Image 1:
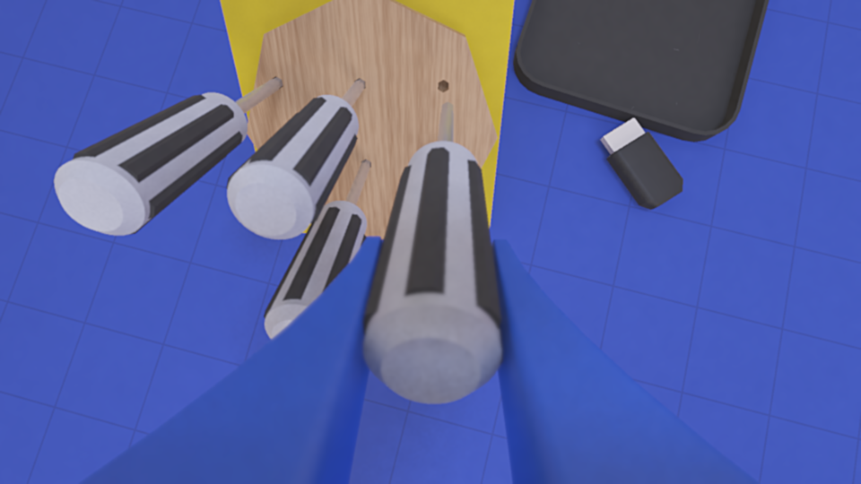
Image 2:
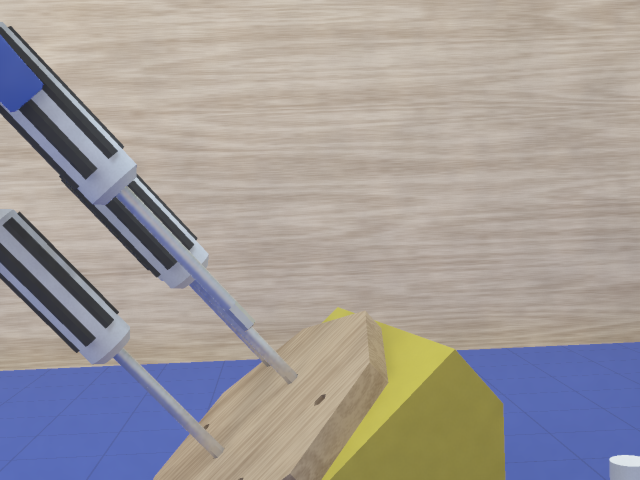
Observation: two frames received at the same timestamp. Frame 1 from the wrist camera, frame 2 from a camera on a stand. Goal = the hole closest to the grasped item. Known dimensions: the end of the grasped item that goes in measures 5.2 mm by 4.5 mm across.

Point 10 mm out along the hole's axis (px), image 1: [443, 91]
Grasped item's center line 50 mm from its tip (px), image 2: [149, 220]
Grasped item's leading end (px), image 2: [250, 326]
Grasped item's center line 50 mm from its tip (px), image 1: [444, 154]
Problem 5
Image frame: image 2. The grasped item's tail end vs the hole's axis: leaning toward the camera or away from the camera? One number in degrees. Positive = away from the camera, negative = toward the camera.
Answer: +1
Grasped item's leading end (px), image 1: [447, 107]
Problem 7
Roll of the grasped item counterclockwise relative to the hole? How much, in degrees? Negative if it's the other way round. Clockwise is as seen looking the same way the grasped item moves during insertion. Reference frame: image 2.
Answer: 0
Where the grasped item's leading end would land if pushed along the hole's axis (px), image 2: [321, 401]
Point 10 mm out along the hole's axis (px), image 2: [301, 380]
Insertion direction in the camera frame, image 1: [0.03, -0.55, 0.84]
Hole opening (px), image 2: [319, 399]
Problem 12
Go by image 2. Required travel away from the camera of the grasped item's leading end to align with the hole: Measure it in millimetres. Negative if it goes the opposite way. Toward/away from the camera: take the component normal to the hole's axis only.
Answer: +1.7
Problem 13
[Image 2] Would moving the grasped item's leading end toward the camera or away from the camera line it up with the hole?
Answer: Away
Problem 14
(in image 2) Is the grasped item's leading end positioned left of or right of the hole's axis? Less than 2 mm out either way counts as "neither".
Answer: neither
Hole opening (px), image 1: [443, 86]
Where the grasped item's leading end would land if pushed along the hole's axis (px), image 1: [447, 86]
